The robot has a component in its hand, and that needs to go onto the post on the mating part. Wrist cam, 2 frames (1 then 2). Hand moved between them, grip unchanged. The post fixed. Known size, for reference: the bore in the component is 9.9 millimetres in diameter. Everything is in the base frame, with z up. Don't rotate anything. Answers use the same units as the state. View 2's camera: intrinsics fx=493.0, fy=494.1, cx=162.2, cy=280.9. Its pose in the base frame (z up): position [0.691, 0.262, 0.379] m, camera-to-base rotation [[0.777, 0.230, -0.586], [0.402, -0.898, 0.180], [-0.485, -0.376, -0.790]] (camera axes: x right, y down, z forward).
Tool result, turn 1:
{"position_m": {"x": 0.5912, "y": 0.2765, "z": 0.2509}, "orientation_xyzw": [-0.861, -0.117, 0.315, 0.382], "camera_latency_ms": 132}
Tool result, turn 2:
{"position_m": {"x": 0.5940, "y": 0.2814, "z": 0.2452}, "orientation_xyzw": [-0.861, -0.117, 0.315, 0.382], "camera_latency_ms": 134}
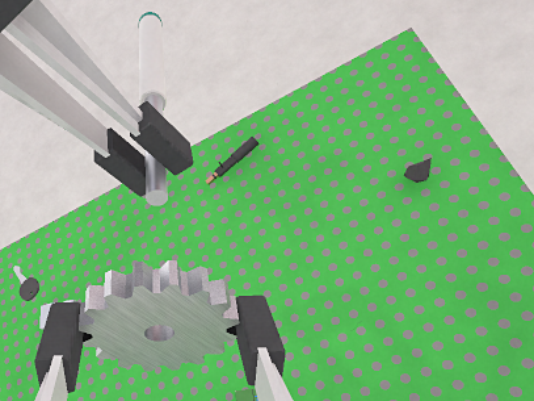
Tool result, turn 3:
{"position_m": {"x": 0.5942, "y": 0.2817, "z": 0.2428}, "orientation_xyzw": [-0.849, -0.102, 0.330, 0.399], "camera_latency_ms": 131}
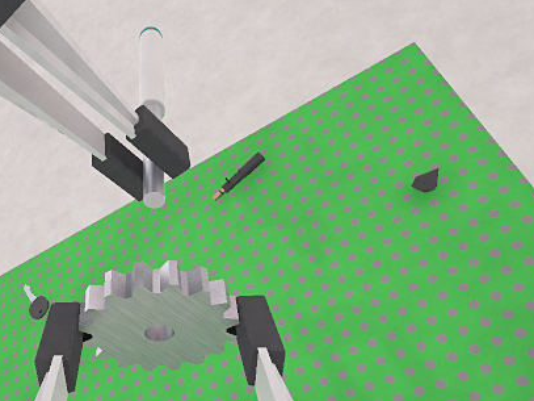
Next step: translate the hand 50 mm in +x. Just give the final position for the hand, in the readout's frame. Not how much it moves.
{"x": 0.6442, "y": 0.2817, "z": 0.2428}
